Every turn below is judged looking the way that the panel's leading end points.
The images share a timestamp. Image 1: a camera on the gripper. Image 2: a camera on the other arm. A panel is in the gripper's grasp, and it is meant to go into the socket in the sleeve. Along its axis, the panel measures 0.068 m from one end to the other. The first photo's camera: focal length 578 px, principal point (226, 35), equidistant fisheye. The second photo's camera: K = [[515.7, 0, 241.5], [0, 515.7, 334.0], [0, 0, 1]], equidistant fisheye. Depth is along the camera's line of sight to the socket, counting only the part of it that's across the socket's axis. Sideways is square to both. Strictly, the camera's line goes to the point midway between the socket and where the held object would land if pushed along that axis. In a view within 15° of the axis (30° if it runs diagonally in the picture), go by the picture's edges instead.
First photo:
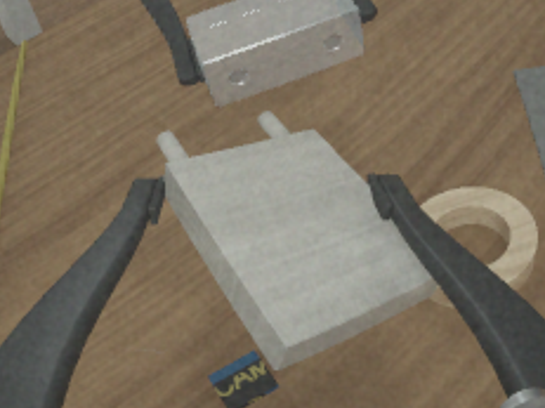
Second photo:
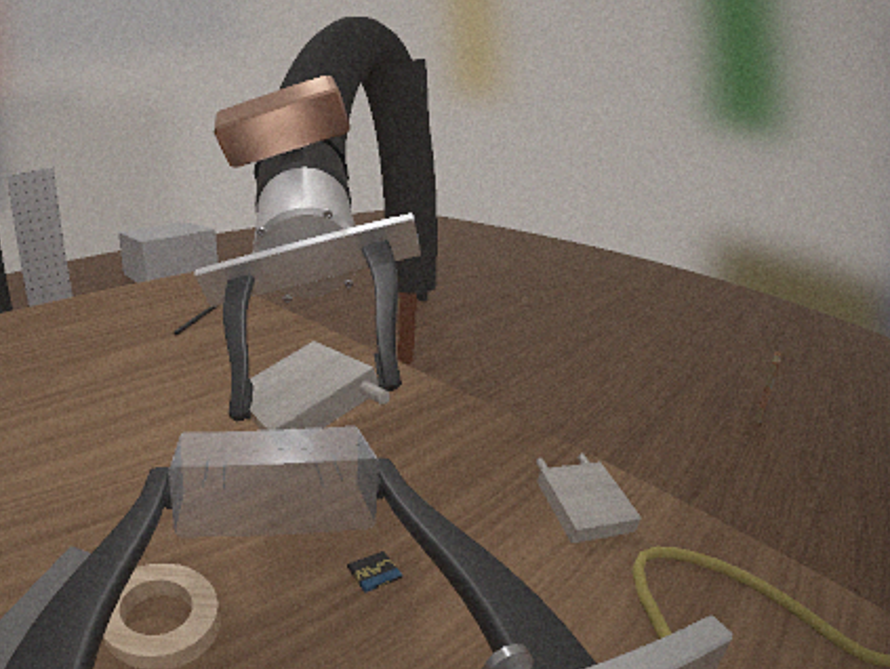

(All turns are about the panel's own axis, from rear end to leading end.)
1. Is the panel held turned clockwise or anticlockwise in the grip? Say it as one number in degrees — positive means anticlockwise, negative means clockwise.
-10
